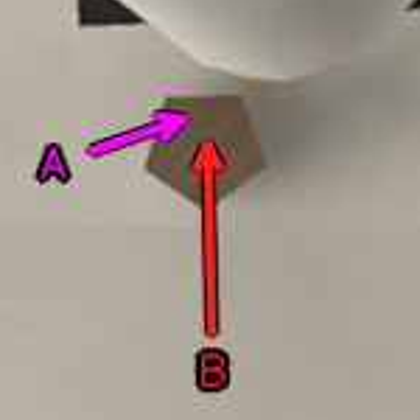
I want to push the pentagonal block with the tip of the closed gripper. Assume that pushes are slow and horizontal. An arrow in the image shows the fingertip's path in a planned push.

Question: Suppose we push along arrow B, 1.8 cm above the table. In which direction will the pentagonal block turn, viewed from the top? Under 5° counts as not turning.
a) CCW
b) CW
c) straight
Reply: c
